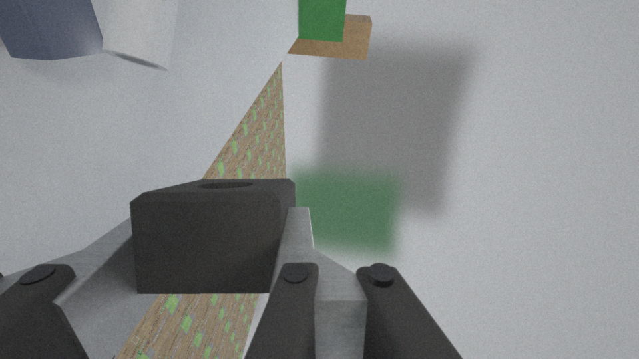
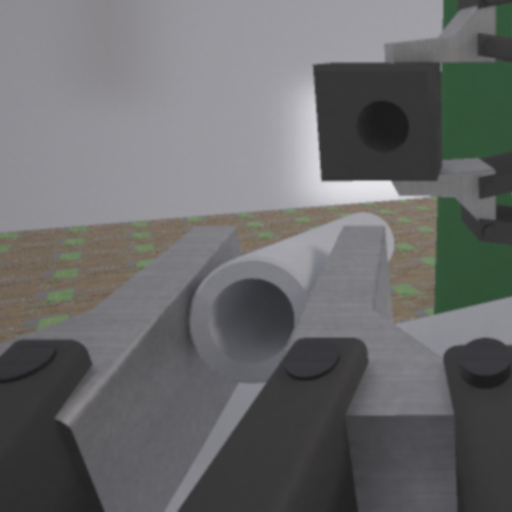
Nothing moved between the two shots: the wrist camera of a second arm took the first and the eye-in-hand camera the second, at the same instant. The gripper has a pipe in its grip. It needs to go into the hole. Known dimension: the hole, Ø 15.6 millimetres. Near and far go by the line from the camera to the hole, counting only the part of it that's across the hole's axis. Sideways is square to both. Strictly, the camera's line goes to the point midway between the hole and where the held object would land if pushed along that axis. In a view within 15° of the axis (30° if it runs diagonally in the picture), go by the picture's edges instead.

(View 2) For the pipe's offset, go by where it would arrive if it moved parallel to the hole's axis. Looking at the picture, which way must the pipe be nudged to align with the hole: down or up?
Up
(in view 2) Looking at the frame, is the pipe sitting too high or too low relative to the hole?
Too low
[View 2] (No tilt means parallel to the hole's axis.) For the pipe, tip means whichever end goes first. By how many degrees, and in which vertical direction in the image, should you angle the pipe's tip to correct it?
13° up
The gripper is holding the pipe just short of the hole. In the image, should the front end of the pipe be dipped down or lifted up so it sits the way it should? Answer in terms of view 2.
up
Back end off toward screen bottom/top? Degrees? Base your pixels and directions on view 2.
Toward screen top, 13°
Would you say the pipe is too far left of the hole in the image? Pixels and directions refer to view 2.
No
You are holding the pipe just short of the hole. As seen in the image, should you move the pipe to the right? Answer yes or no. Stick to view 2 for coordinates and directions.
No
